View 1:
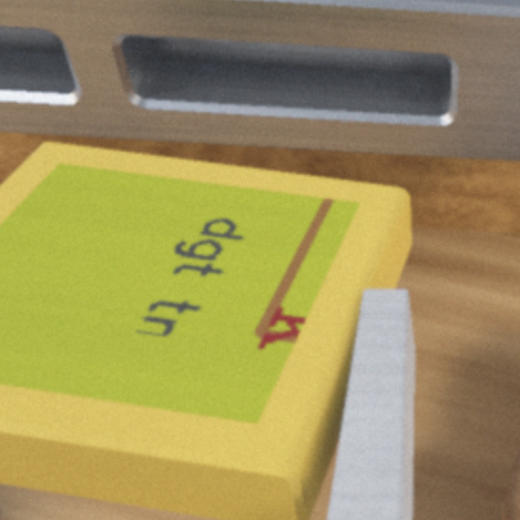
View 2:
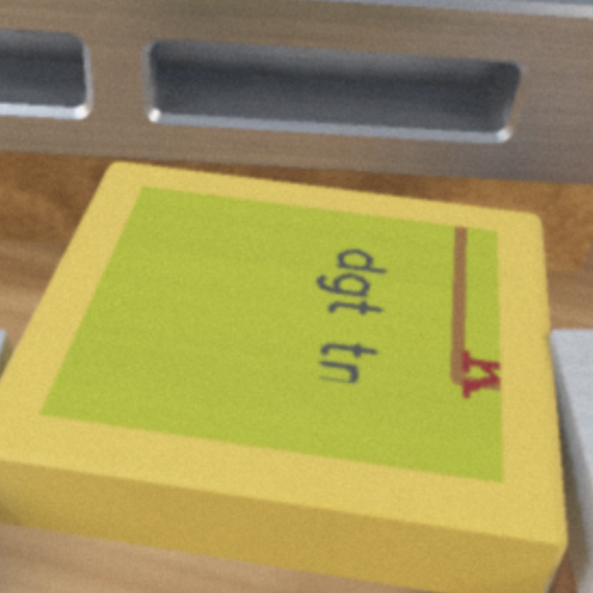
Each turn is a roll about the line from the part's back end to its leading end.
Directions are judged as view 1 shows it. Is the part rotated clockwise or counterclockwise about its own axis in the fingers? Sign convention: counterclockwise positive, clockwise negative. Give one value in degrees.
-3
